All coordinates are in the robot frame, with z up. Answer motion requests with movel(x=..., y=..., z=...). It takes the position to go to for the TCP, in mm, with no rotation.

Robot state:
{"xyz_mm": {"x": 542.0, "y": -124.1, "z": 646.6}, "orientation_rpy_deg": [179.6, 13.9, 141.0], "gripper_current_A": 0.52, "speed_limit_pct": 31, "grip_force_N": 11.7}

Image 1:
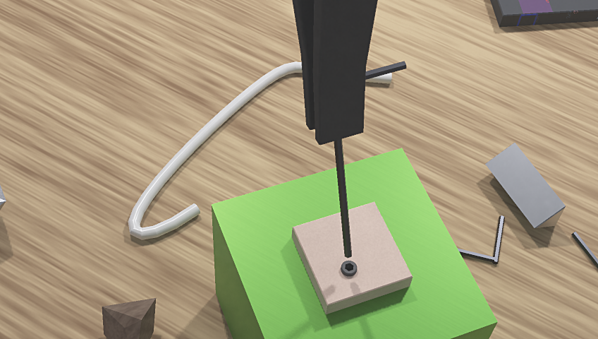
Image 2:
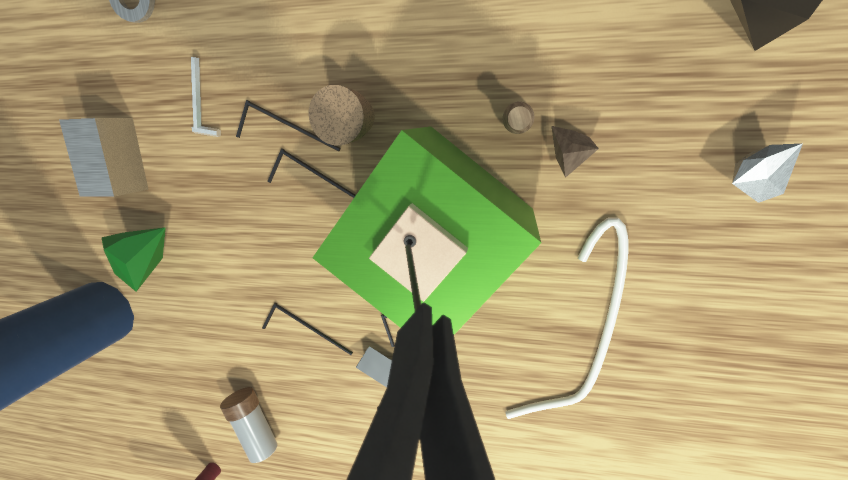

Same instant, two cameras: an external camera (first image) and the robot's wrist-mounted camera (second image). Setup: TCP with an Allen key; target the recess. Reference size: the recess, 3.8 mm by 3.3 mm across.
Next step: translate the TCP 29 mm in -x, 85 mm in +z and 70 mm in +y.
movel(x=513.0, y=-54.1, z=731.6)
